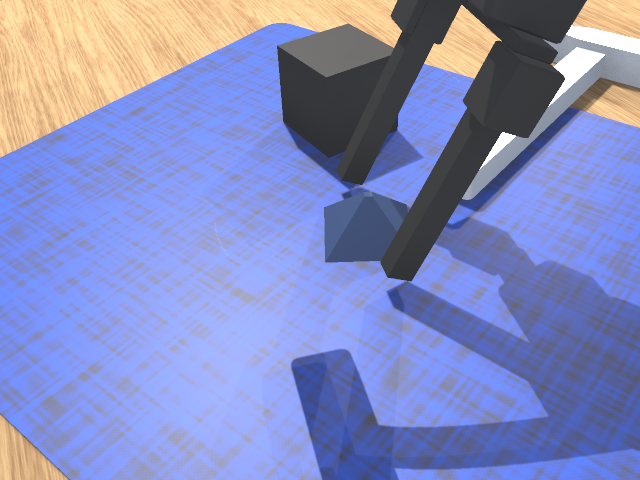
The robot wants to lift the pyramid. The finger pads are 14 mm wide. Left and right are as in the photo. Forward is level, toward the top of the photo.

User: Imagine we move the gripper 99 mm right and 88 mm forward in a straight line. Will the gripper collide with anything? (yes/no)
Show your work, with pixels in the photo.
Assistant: Path of the gripper's tip: (370, 220) to (515, 132)
Height above the table: 9 mm to 9 mm
Nothing is in the way.
Answer: no
